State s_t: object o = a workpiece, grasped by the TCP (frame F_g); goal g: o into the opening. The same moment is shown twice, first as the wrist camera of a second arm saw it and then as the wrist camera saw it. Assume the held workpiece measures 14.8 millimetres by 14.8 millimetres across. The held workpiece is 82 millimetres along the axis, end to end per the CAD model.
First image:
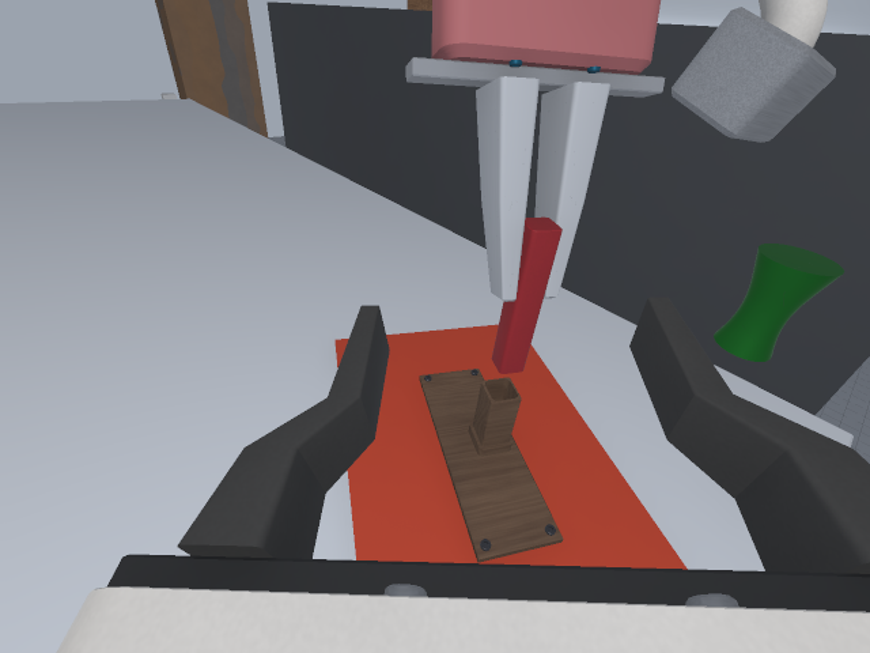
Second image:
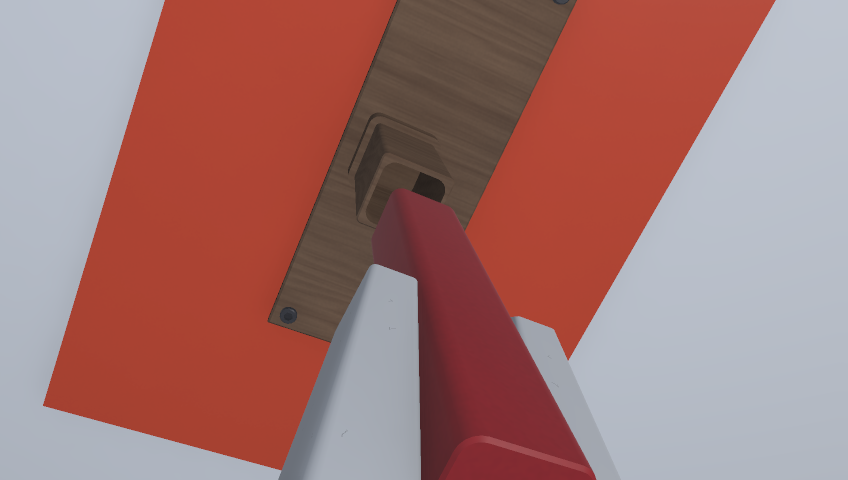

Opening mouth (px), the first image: (501, 389)
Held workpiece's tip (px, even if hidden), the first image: (507, 364)
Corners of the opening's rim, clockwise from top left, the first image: (483, 381), (508, 378), (519, 397), (493, 401)
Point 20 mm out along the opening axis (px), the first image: (507, 363)
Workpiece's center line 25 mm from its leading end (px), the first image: (516, 328)
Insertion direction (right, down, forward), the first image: [-0.08, 0.81, 0.59]
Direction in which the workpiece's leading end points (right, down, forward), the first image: [-0.08, 0.80, 0.59]
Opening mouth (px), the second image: (405, 201)
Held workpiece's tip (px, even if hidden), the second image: (412, 228)
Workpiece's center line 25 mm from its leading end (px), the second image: (427, 274)
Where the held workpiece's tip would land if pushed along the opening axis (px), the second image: (405, 201)
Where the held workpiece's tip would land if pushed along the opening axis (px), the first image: (501, 389)
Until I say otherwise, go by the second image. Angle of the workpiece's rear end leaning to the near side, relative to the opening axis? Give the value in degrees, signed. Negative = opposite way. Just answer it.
0
